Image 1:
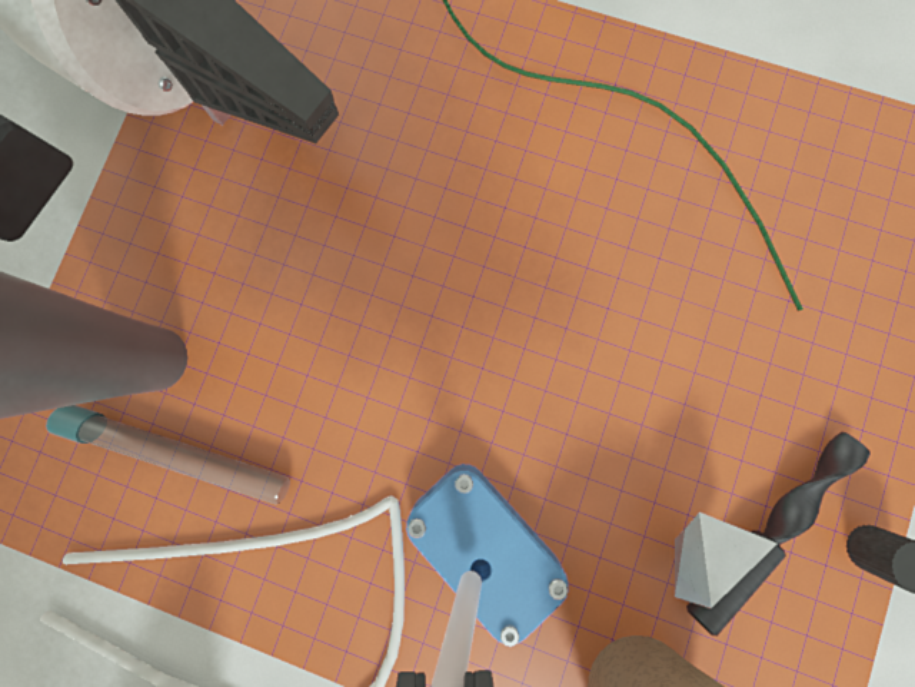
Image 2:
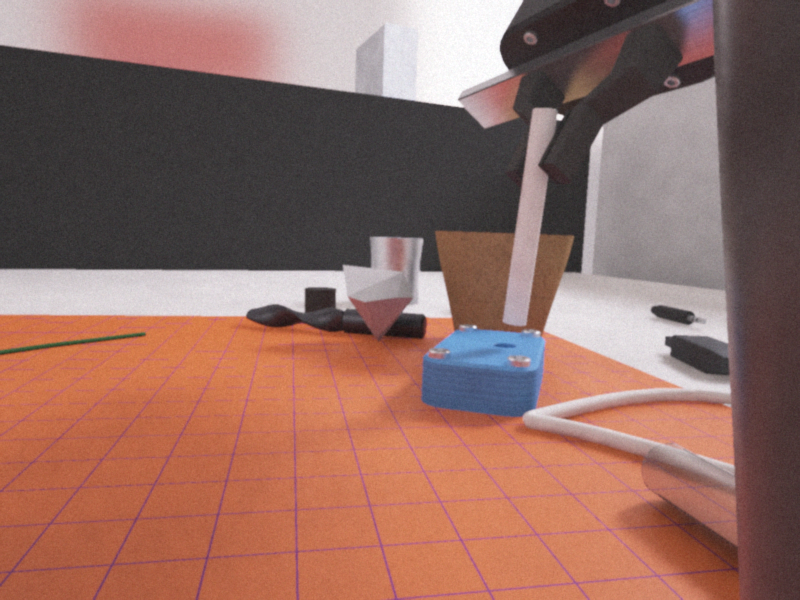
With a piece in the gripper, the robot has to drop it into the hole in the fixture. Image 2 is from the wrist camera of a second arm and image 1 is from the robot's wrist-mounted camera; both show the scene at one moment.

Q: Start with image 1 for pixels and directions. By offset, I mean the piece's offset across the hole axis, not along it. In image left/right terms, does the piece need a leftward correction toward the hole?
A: No
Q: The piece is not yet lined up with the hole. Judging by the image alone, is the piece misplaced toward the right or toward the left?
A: Toward the left
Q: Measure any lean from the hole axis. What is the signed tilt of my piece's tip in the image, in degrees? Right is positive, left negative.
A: 5.8°
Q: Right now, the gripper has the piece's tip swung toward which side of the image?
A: Right
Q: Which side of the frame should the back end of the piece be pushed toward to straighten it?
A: Right
